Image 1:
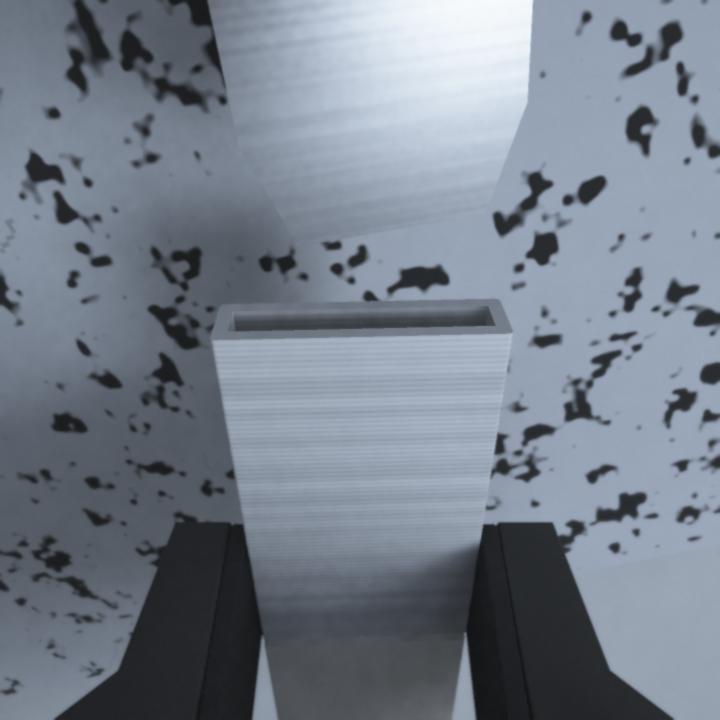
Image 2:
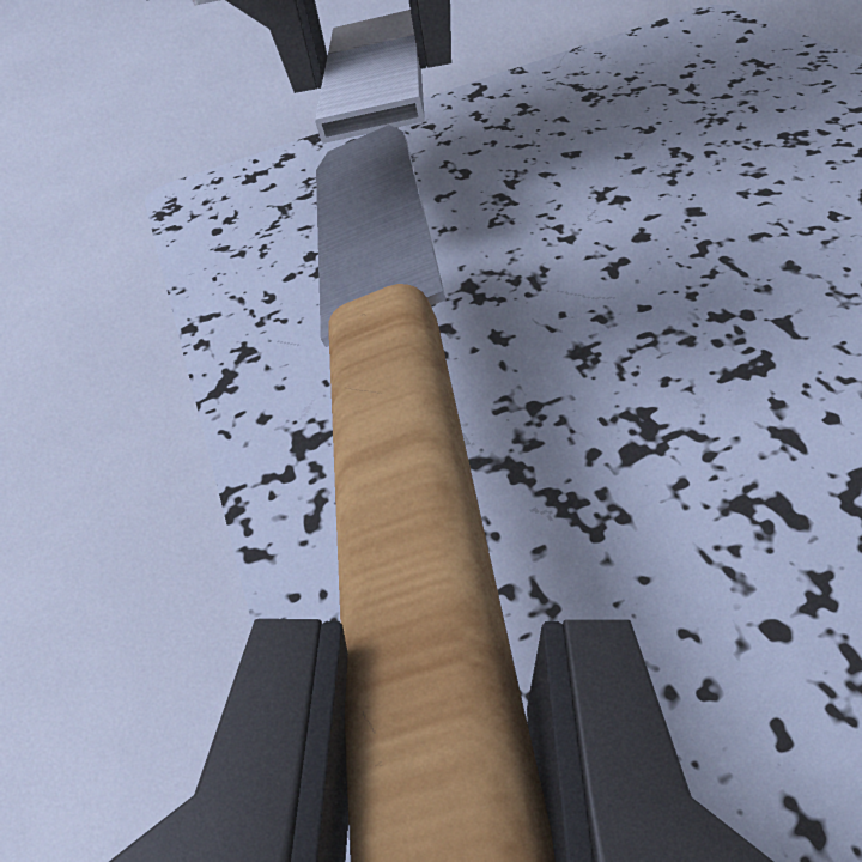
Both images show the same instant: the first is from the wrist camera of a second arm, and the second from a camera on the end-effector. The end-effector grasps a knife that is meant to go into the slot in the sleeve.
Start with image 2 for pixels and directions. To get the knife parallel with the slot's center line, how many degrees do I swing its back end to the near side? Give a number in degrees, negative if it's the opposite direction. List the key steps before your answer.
If it were straight, the knife would be seen about 23° from end-on
It's seen about 22° from end-on
Its back end leans 23 - 22 = 1° to the near side, so its tip points to the far side
=> -1
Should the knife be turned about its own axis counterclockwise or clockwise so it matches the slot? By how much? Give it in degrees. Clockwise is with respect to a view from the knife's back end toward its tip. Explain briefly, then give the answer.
Across its tip, its midline runs from (328, 153) to (389, 126)
Matched to the slot, that would run from (326, 148) to (391, 131)
So it's rolled about 9° counterclockwise
=> 9 deg clockwise
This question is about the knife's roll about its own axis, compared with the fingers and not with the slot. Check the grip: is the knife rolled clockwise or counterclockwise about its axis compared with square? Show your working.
Across its tip, its midline runs from (328, 153) to (389, 126)
Square in the fingers, that would run from (325, 141) to (392, 137)
So it's rolled about 20° counterclockwise
=> counterclockwise
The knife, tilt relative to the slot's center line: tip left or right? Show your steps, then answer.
Tip at (359, 139)
50 mm back along its center line: (374, 255)
If it were straight, that would be at (348, 261)
The difference has a component of 25.2 px right
At about 5.79 px/mm, that's 25.2 / 5.79 = 4.4 mm
Its back end leans asin(4.4 / 50) = 5° that way, so its tip points left
=> left
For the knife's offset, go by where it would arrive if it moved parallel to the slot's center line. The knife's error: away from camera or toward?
Away from the camera.
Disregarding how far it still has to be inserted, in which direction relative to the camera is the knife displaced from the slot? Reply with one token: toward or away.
away
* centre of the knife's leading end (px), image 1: (392, 227)
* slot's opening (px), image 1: (361, 318)
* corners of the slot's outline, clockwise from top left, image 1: (232, 311), (488, 305), (495, 325), (227, 331)
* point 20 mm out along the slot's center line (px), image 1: (359, 56)
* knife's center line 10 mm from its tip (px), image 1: (381, 91)
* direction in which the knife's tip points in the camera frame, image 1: [0.10, 0.81, 0.58]
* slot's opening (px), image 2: (369, 120)
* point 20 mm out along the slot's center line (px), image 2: (367, 159)
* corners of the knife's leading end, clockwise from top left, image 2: (327, 151), (388, 124), (390, 128), (329, 154)
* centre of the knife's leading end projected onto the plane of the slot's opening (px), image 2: (360, 125)
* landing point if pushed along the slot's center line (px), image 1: (390, 313)
